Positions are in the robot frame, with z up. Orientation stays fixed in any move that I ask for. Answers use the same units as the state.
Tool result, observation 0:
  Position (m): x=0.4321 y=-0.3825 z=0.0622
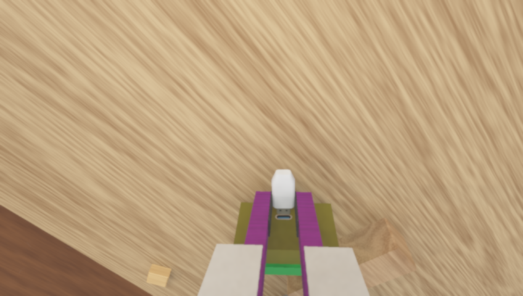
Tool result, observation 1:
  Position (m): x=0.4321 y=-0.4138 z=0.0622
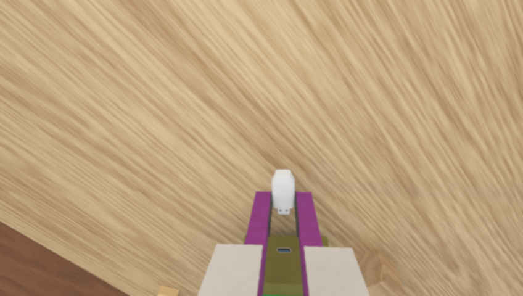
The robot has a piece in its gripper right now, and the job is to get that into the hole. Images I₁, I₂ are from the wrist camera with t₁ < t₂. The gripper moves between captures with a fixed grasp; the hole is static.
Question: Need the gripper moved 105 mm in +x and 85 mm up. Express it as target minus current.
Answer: x=0.1050 y=0.0000 z=0.0850
